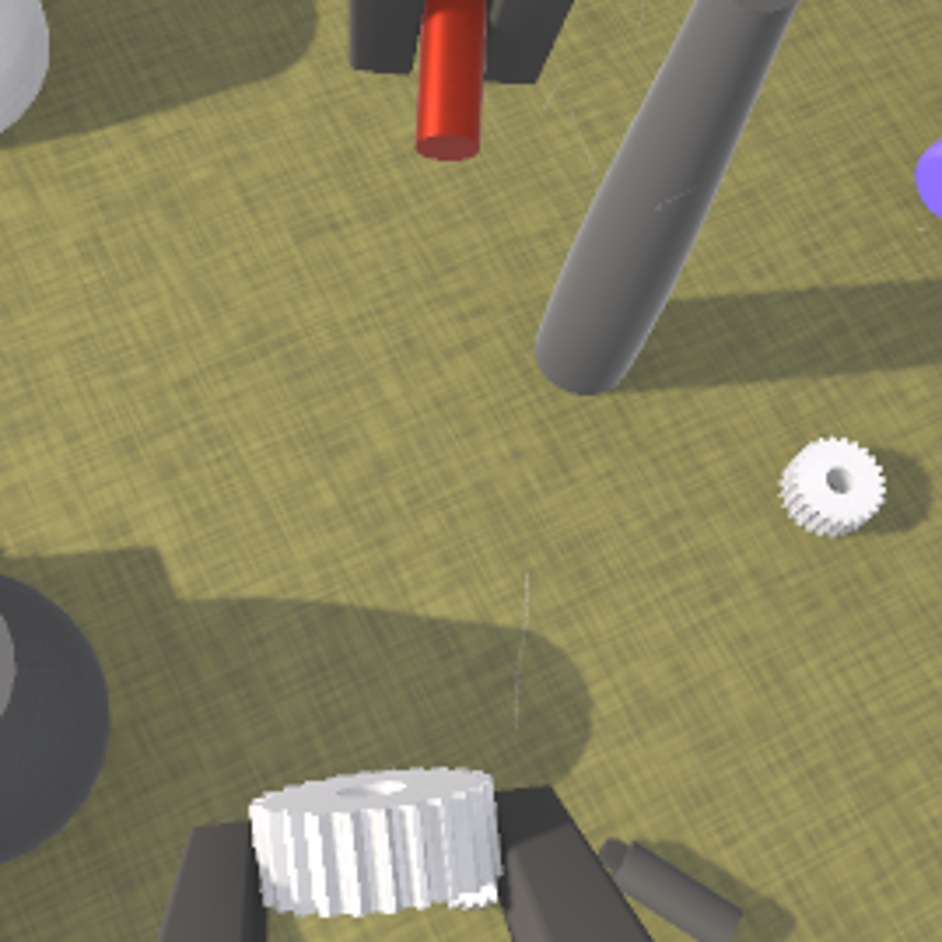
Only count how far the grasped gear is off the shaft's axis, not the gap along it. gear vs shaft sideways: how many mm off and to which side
4.3 mm, left

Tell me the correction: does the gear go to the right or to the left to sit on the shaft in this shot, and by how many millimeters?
To the right, 4.3 millimeters

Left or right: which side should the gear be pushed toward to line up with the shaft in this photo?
right

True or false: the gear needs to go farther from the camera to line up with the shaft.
True

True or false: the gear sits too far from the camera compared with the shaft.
False

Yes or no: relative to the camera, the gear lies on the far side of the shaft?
No

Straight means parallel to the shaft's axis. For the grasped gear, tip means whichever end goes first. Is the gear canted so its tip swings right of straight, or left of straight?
Left

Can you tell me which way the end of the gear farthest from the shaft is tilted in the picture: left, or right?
Right

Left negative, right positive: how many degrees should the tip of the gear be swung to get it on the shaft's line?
9°

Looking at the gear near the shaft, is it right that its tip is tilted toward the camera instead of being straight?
Yes

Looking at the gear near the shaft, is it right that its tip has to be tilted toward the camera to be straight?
No

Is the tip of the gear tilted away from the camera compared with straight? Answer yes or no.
no
